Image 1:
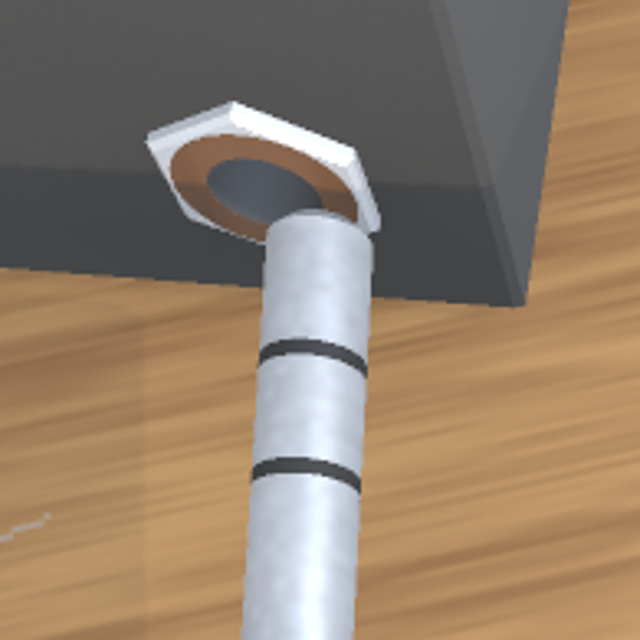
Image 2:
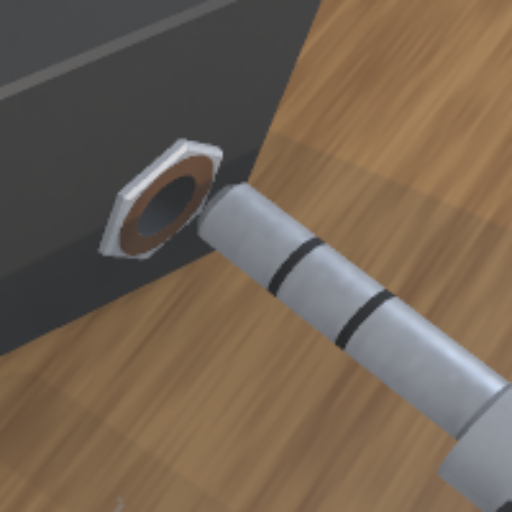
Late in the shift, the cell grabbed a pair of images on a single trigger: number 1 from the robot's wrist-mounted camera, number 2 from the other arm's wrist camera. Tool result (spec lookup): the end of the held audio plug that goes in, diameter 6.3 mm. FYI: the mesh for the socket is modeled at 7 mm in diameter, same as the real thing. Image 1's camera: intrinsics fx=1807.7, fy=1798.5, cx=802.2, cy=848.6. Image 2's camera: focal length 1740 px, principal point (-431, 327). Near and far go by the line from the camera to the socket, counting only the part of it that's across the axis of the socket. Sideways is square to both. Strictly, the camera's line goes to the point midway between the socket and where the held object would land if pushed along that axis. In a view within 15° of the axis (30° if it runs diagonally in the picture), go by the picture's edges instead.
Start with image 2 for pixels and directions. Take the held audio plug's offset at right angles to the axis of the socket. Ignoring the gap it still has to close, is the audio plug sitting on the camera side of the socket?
No

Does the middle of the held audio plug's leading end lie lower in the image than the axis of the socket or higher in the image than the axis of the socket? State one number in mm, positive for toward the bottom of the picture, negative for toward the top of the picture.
-3

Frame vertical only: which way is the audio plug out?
Toward the top

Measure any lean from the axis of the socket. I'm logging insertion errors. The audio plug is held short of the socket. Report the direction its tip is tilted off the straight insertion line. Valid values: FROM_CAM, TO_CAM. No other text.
TO_CAM

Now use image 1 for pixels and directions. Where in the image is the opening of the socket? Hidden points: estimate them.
(265, 193)

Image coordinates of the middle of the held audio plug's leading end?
(321, 228)

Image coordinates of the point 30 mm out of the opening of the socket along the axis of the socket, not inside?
(181, 639)

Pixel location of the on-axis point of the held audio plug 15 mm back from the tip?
(308, 455)

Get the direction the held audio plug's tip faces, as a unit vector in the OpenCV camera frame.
[0.00, -0.98, 0.19]

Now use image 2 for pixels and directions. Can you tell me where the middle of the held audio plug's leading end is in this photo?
(215, 204)

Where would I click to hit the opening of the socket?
(166, 206)

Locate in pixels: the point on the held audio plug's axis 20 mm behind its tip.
(394, 343)

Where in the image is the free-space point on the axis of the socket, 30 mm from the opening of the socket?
(428, 418)

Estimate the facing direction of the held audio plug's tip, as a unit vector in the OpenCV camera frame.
[-0.59, -0.64, 0.49]

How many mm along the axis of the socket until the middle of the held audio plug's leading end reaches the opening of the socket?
2 mm

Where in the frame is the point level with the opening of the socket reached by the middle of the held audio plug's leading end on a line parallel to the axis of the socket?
(197, 189)

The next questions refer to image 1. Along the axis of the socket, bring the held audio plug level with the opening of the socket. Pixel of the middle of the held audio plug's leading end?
(326, 196)
